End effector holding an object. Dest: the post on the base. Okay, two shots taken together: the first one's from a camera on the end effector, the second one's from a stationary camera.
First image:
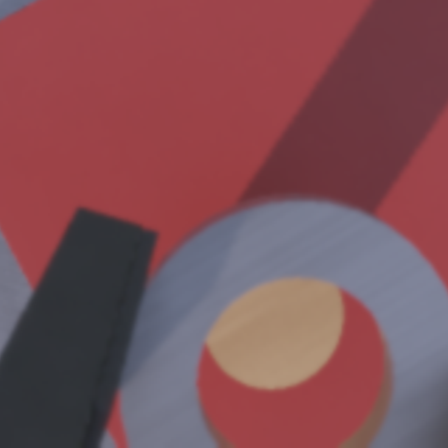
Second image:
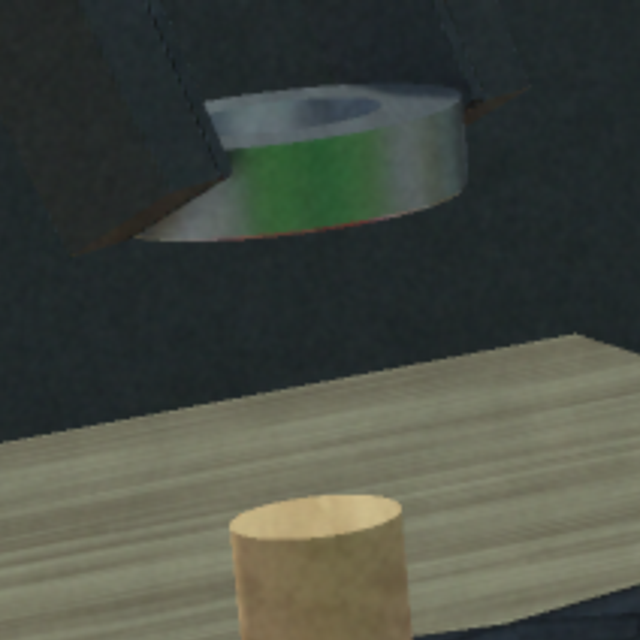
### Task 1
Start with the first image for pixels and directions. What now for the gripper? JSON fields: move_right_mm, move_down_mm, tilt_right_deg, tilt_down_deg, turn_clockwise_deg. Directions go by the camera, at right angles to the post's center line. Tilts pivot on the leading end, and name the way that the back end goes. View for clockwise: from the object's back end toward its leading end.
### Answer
{"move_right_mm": 0.0, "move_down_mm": 0.0, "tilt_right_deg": 0, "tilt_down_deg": 0, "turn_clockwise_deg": 0}
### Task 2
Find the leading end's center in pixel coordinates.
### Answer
(290, 363)
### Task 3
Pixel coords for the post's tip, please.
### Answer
(273, 315)
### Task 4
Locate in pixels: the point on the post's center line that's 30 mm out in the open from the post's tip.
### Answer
(294, 376)
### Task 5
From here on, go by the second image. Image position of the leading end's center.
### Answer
(286, 204)
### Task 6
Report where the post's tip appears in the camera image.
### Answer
(315, 516)
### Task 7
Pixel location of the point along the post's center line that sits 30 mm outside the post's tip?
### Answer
(279, 133)
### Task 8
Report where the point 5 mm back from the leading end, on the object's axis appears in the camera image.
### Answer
(280, 138)
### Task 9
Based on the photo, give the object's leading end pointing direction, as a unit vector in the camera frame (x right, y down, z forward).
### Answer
[0.13, 0.92, 0.36]
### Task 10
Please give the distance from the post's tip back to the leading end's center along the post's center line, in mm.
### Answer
24.6 mm
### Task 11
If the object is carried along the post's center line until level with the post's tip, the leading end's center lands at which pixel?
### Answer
(315, 516)
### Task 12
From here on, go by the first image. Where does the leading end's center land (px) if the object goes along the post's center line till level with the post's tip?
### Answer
(273, 315)
